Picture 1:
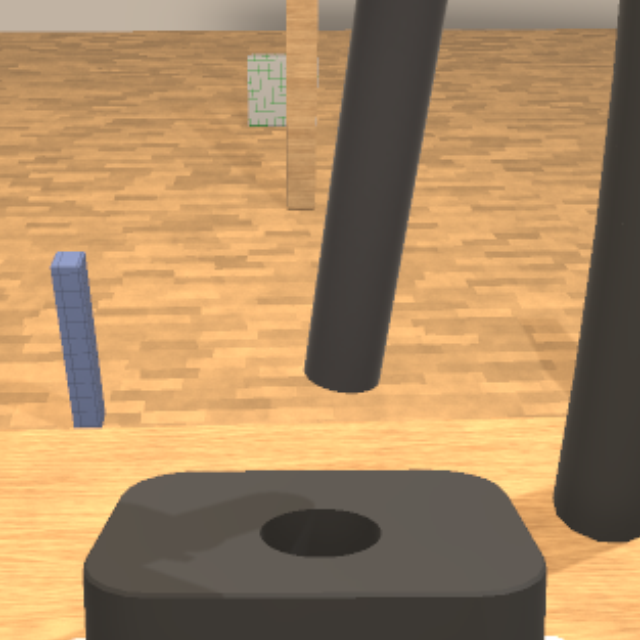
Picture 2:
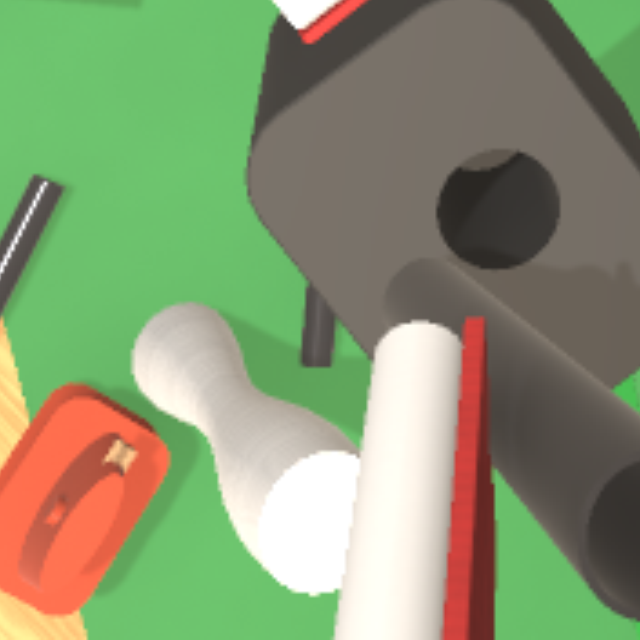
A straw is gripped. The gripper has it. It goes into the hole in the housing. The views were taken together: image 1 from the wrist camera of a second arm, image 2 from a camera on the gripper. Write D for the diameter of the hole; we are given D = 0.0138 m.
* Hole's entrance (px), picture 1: (320, 531)
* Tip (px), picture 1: (341, 374)
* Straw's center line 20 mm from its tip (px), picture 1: (367, 216)
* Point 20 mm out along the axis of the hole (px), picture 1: (319, 359)
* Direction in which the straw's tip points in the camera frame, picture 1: [-0.12, 0.90, 0.41]
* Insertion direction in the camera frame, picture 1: [0.01, 0.99, 0.16]
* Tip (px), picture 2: (427, 305)
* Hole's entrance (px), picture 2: (498, 209)
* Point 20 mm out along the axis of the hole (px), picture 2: (516, 289)
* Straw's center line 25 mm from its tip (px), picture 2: (478, 355)
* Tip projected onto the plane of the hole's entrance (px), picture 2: (421, 238)
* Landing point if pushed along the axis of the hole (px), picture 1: (342, 503)
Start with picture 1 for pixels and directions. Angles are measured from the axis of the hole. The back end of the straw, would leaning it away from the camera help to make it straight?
Yes
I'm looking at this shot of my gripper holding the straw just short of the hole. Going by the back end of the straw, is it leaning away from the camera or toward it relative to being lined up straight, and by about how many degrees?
Toward the camera, 15°
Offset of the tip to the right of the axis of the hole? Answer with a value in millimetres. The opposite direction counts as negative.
+2.6
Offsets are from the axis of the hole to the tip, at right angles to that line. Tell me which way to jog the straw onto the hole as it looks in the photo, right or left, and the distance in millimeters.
Left, 2.6 millimeters
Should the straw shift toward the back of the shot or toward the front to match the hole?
Toward the front
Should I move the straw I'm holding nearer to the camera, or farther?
I should move it nearer.
